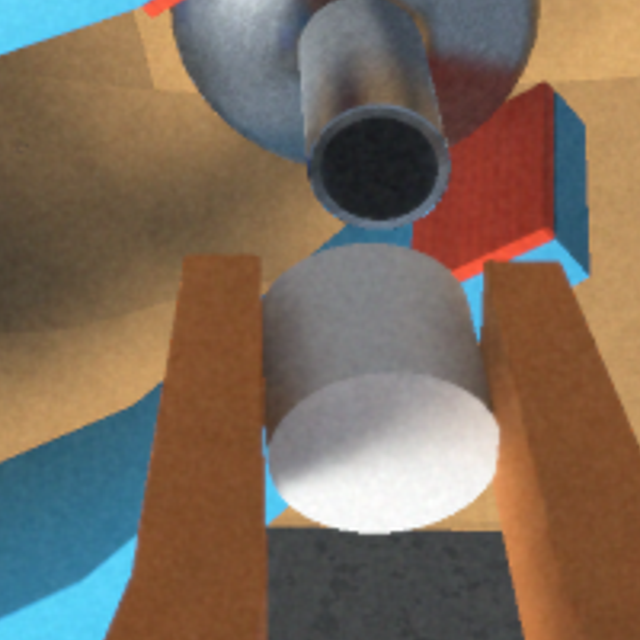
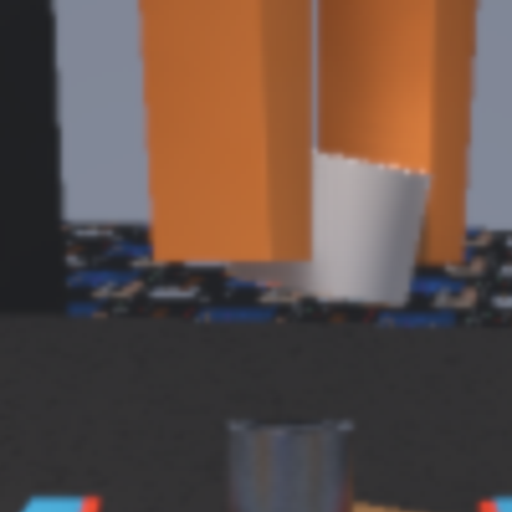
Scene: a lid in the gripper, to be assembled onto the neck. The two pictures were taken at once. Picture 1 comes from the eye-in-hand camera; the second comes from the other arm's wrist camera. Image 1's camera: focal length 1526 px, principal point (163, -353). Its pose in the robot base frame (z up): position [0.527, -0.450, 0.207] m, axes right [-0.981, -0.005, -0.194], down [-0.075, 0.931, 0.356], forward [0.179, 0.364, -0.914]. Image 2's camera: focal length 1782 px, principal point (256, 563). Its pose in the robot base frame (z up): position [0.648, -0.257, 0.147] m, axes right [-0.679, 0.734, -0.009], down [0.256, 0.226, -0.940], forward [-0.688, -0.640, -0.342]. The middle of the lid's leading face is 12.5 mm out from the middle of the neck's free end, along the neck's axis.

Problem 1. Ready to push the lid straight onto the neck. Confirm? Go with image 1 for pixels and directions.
No. Swing the lid's back end 11° closer to the camera, pivoting on its leading end. Move the lid 2.9 mm right and 4.5 mm closer to the camera. Then slide it straight on.
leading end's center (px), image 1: (362, 319)
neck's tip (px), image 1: (379, 169)
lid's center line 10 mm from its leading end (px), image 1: (381, 435)
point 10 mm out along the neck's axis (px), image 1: (390, 244)
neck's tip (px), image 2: (289, 424)
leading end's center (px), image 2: (315, 288)
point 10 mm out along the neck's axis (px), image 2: (289, 315)
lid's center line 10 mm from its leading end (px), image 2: (336, 175)
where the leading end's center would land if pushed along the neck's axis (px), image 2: (314, 428)
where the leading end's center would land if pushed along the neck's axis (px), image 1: (351, 219)
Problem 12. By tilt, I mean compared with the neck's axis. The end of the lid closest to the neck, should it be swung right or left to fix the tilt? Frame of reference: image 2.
It should be swung right.
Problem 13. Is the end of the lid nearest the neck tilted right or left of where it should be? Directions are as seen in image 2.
left
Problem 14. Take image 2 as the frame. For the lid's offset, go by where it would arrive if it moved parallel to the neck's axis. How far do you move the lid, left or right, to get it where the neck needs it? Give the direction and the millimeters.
2.3 mm left
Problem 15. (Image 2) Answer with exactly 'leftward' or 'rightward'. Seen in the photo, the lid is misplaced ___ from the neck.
rightward
